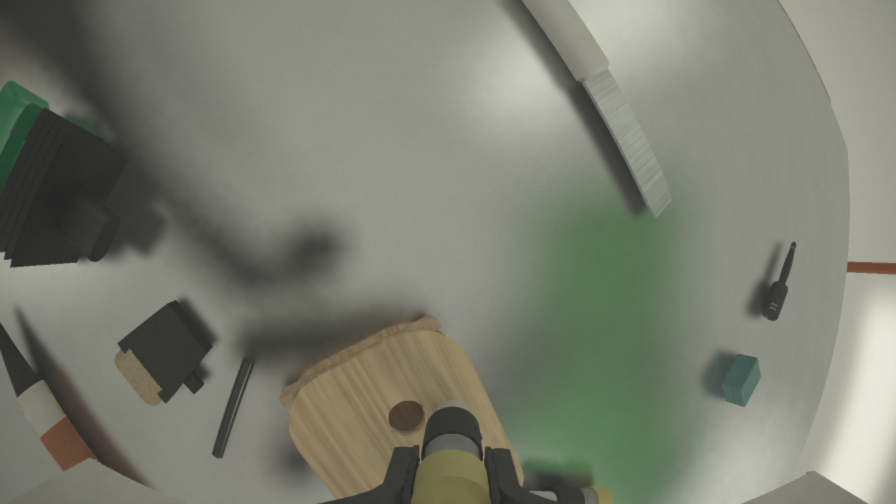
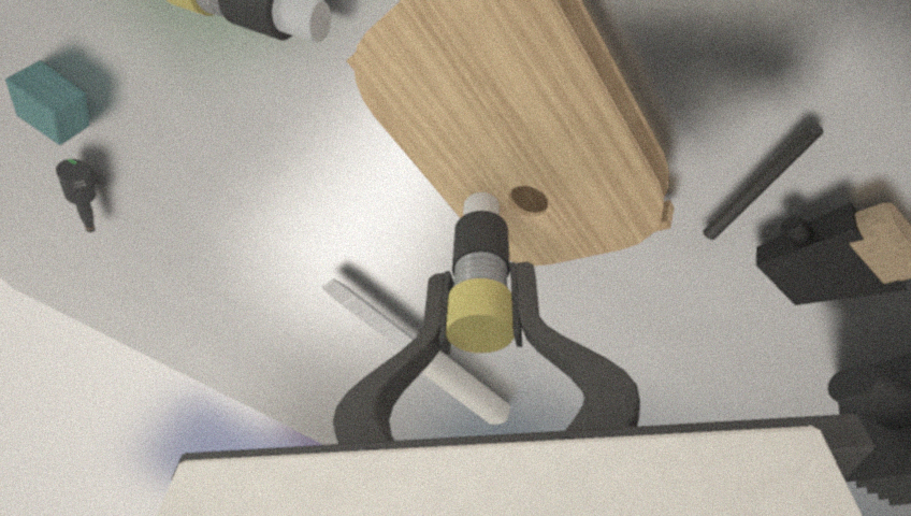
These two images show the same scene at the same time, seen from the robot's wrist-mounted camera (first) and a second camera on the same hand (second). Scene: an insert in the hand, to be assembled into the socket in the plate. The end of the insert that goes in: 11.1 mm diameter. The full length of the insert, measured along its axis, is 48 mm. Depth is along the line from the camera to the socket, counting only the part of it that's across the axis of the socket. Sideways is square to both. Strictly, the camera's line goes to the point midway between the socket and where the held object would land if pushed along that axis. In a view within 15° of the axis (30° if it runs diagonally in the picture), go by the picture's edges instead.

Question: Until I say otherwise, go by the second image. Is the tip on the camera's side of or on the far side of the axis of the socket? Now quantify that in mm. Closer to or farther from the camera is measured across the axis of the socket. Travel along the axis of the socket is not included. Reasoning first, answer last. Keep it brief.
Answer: The second image: tip at [481, 205], socket at [527, 202]
The first image: tip at [452, 414], socket at [407, 418]
Let g be the gap along the axis, d the offset away from the second image's camera, and s the offset to the right in the second image
s ≈ -12.4 mm
In the second image it looks 6.5 mm out along the axis: 0.71 g + 0.71 d + 0.04 s = 6.5
In the first image it looks 6.2 mm out along the axis: 0.48 g - 0.51 d - 0.71 s = 6.2
Solving: g = 2.4 mm, d = 7.4 mm
Final answer: Far side, 7.4 mm
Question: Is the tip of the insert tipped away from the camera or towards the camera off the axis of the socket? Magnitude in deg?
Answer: Away, 10°
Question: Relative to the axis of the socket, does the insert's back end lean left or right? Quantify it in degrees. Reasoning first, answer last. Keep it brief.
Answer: Tip at [481, 205]
30 mm back along its center line: [480, 278]
If it were straight, that would be at [443, 276]
The difference has a component of 34.5 px right
At about 3.68 px/mm, that's 34.5 / 3.68 = 9.4 mm
Its back end leans asin(9.4 / 30) = 18° that way, so its tip points left
Final answer: Right, 18°
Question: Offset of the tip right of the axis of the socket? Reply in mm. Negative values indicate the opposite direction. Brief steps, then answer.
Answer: Tip at [481, 205], socket at [527, 202]
Gap along the axis ≈ 2.5 mm
Pushed straight in, it lands at [484, 200]
Its miss has a component of 40.1 px left
Scale that way ≈ 3.25 px/mm
Offset = 40.1 / 3.25 = 12.3 mm
Final answer: -12.3
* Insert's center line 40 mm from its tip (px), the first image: [451, 485]
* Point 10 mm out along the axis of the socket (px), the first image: [415, 432]
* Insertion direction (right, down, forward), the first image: [-0.33, -0.01, 0.94]
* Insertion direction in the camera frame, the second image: [0.38, -0.72, 0.58]
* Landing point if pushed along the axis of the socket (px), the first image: [450, 411]
